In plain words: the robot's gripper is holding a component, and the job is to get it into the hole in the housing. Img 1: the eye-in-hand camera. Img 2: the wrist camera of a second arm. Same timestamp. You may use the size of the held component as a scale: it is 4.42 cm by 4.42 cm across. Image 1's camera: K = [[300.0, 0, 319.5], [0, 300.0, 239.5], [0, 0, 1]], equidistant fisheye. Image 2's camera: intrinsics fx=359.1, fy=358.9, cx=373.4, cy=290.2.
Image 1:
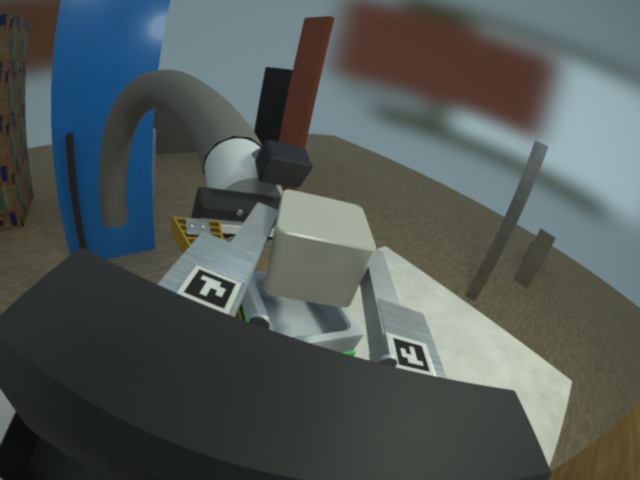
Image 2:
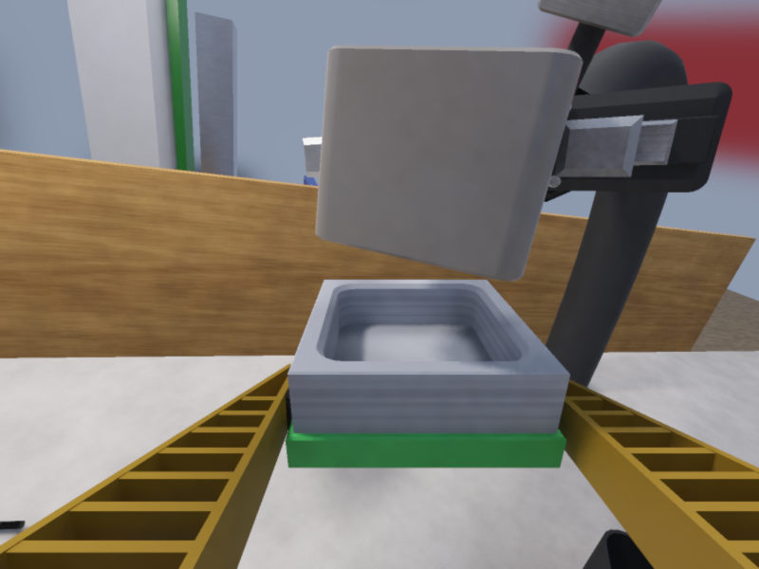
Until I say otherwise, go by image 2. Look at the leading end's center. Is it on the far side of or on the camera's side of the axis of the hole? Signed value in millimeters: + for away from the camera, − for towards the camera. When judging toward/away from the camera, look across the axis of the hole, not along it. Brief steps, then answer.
Image 2: leading end at (431, 242), hole at (414, 313)
Image 1: leading end at (307, 273), hole at (302, 302)
Let g be the gap along the axis, d the offset away from image 2's camera, and s the offset to the right in image 2
s ≈ 3.5 mm
In image 2 it looks 17.9 mm out along the axis: 0.91 g + 0.42 d - 0.01 s = 17.9
In image 1 it looks 15.3 mm out along the axis: 0.79 g - 0.52 d - 0.32 s = 15.3
Solving: g = 20.2 mm, d = -1.0 mm
Final answer: -1.0
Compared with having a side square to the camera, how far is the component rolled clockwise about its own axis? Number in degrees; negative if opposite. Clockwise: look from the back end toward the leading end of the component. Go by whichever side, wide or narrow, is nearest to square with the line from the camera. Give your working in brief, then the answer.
Across its leading end, its midline runs from (355, 226) to (521, 260)
Square to the camera, that would run from (348, 228) to (520, 256)
So it's rolled about 13° clockwise
Final answer: 13
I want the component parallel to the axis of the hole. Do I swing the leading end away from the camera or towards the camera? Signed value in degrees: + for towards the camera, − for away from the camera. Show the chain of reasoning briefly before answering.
If it were straight, the component would be seen about 77° from end-on
It's seen about 79° from end-on
Its back end leans 79 - 77 = 2° away from the camera, so its leading end points towards the camera
Final answer: -2
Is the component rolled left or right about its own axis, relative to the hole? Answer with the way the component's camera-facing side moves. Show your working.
Across its leading end, its midline runs from (355, 226) to (521, 260)
Matched to the hole, that would run from (345, 231) to (515, 252)
So it's rolled about 24° left
Final answer: Left
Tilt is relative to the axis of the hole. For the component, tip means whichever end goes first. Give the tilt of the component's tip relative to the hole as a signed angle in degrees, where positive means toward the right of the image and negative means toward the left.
-7°
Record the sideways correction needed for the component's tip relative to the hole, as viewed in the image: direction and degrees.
Right, 7°
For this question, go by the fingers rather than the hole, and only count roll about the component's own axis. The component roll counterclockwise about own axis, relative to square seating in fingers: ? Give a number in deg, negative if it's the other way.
6
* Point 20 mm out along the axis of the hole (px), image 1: (314, 276)
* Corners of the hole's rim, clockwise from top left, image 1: (253, 277), (318, 277), (352, 327), (280, 336)
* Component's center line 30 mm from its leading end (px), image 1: (322, 226)
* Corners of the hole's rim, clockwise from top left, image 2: (338, 284), (475, 284), (531, 357), (319, 357)
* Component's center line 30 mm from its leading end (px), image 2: (455, 108)
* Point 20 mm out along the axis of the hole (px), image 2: (417, 241)
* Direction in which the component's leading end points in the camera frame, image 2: [-0.12, 0.93, 0.34]
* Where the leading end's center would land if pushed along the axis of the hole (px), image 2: (427, 315)
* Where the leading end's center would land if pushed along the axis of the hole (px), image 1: (295, 301)
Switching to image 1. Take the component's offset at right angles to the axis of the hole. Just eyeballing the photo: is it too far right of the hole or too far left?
It's too far left.
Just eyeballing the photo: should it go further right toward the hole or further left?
It should go further right.
